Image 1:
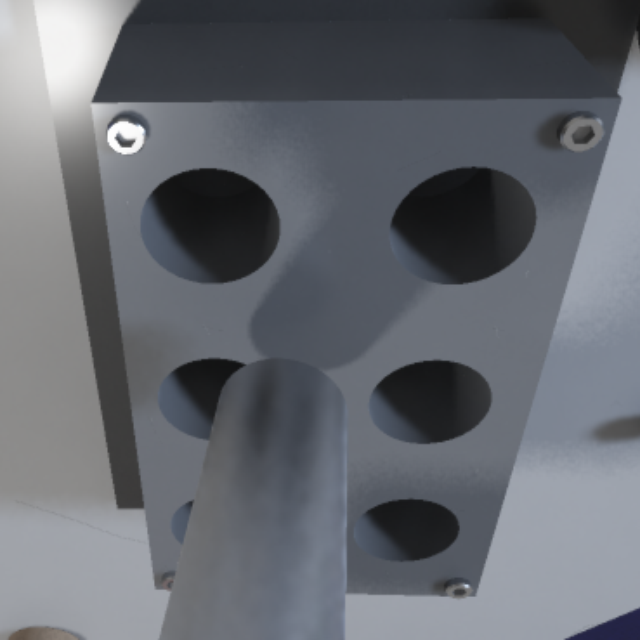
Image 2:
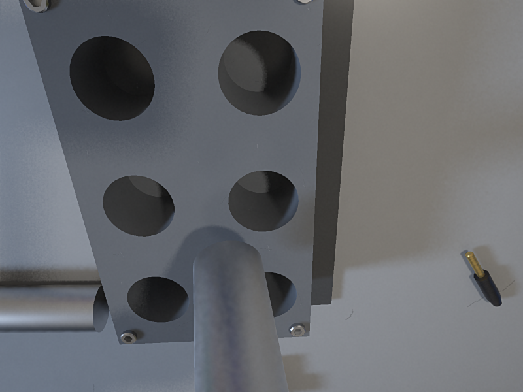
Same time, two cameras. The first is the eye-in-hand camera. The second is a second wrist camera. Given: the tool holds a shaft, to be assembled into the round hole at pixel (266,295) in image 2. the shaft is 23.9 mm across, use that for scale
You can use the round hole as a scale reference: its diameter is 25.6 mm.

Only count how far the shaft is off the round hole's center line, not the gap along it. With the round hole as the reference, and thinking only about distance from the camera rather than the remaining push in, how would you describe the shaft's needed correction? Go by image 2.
Further from the camera
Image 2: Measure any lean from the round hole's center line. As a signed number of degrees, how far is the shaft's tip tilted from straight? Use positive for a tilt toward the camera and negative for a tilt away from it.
+9°
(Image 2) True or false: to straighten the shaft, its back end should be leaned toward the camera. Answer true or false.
true
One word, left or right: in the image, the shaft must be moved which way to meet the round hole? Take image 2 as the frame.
right
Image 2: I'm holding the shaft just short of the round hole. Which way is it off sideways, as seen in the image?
Left.
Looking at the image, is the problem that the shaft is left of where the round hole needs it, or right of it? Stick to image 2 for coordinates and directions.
It's left of it.
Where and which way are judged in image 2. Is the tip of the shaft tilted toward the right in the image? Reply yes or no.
no
